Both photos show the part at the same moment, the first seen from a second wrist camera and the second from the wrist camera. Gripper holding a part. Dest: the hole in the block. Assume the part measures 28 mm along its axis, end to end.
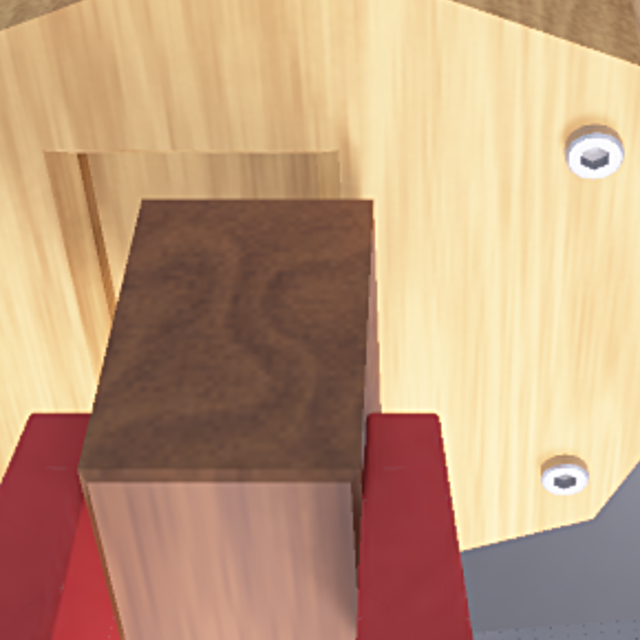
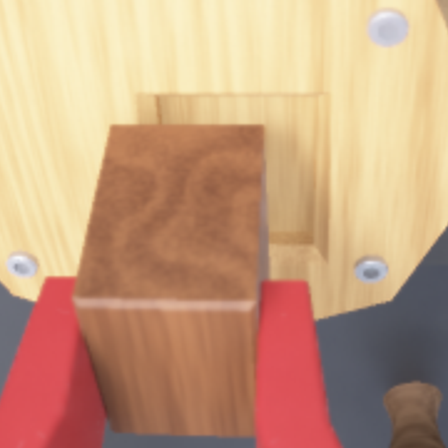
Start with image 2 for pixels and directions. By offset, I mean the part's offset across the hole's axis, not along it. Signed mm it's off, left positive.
5.4 mm

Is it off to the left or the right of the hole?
left

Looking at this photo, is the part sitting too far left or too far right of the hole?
It's sitting too far left.
